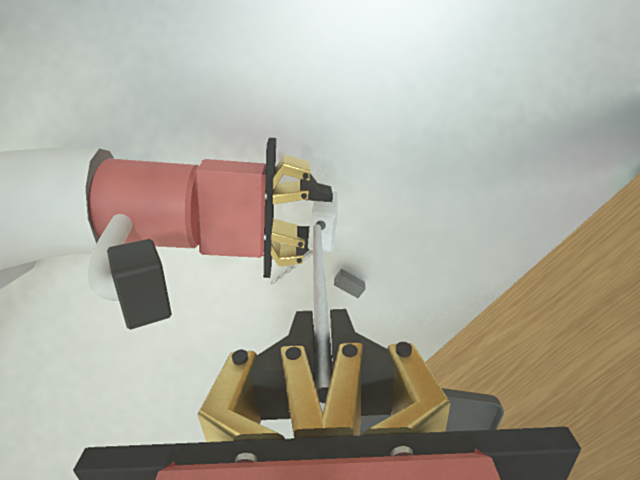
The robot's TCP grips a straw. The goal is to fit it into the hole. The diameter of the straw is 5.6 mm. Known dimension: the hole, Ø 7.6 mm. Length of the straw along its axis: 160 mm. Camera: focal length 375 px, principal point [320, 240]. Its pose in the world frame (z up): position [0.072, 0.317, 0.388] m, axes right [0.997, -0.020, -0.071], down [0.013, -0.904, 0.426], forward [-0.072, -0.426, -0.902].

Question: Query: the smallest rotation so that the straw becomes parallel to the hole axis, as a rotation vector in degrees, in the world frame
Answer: [9, -6, 0]
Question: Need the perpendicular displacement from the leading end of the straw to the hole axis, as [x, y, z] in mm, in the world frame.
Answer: [1.6, -3.0, -0.1]
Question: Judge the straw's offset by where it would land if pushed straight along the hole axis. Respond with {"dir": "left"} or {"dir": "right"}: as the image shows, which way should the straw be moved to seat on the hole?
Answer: {"dir": "right"}
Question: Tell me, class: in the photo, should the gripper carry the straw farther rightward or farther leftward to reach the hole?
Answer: It should carry it farther rightward.
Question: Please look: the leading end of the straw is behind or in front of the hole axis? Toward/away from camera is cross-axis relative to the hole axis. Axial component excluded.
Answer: in front
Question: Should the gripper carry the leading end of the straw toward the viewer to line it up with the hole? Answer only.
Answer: no
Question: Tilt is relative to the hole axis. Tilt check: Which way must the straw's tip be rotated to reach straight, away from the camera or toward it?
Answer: The tip must be rotated 9° toward the camera.
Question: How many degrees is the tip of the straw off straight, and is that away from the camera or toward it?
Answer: 9°, away from the camera
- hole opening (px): [320, 225]
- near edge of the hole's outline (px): [321, 220]
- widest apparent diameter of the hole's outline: 11 px
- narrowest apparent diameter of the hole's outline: 10 px
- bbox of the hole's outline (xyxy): [315, 220, 325, 230]
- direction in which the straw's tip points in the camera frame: [-0.02, -0.31, 0.95]
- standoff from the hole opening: 11 mm
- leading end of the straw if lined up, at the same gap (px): [319, 232]
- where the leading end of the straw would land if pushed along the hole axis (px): [318, 221]
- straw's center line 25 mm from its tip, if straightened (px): [313, 245]
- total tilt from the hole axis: 10°
